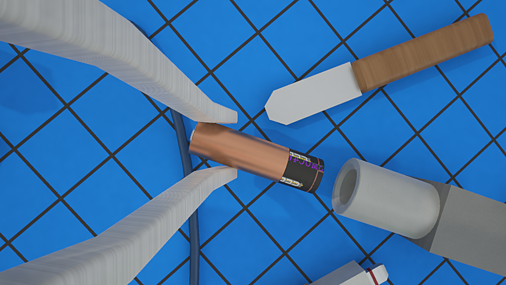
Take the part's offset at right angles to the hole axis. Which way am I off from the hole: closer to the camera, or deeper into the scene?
Closer to the camera.

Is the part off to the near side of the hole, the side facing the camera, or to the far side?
near
